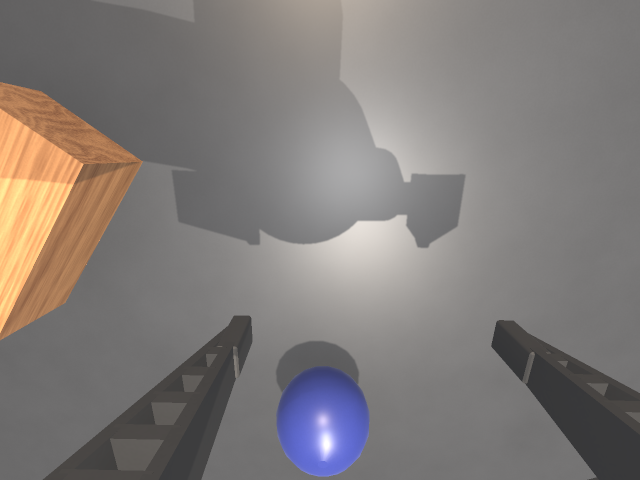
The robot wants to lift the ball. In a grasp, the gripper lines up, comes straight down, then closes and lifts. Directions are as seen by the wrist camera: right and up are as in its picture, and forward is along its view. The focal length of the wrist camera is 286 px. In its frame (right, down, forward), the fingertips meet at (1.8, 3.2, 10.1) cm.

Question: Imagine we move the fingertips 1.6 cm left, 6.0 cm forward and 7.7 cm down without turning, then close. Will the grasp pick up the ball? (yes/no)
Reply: yes

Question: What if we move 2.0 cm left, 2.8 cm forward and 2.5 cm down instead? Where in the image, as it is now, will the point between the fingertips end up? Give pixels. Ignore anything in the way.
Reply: (317, 367)

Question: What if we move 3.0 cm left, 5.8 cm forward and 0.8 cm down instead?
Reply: (298, 313)

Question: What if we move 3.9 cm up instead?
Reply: (372, 221)

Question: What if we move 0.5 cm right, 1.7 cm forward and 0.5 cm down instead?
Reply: (375, 329)
